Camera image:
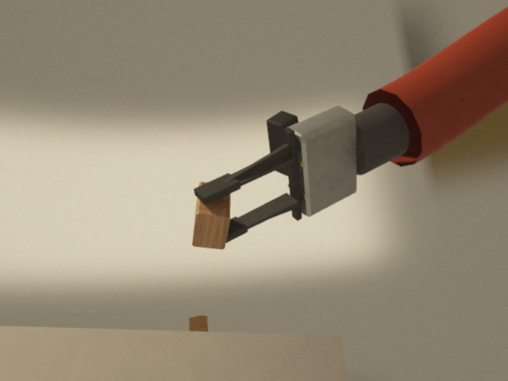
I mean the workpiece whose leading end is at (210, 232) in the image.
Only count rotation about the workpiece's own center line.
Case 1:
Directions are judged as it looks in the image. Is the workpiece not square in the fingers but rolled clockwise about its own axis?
Yes

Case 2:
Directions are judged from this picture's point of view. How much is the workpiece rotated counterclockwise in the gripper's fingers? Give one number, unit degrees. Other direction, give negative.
-16

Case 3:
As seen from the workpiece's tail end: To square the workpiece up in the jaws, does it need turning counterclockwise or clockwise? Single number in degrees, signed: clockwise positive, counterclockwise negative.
16
